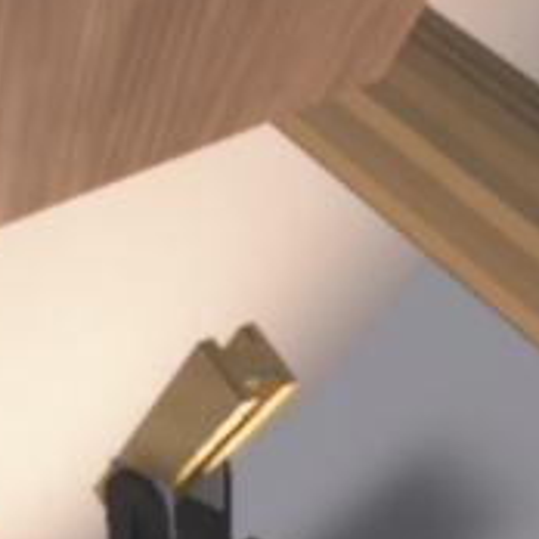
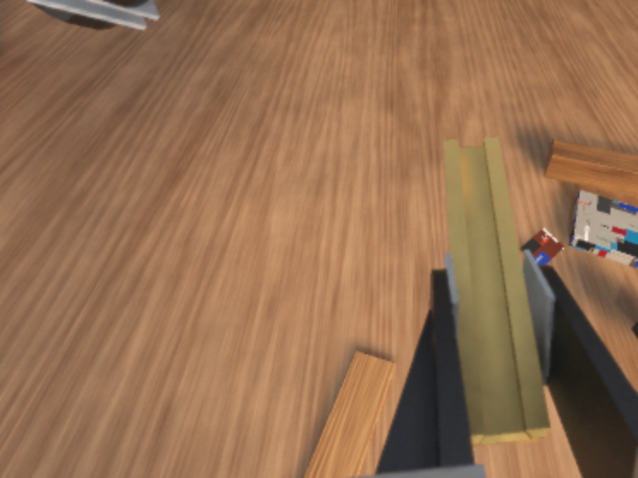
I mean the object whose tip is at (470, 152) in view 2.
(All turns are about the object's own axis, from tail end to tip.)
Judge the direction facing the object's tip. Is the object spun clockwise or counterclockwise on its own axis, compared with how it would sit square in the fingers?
Clockwise

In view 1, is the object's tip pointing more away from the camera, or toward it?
Toward
